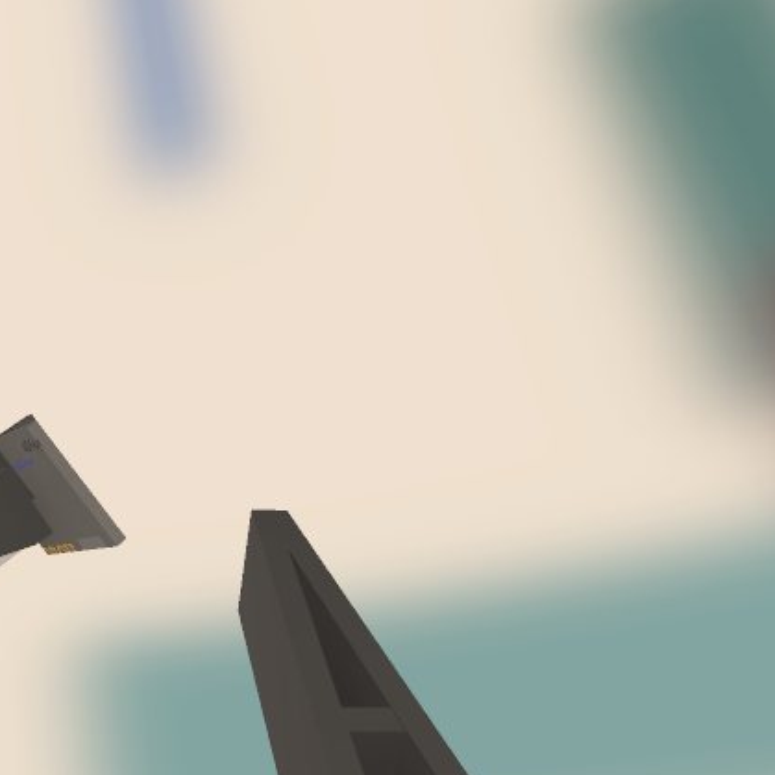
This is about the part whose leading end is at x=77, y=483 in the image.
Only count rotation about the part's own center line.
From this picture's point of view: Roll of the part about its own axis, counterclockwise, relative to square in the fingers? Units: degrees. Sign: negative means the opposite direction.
4

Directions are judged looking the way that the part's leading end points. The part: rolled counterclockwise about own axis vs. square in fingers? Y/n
No
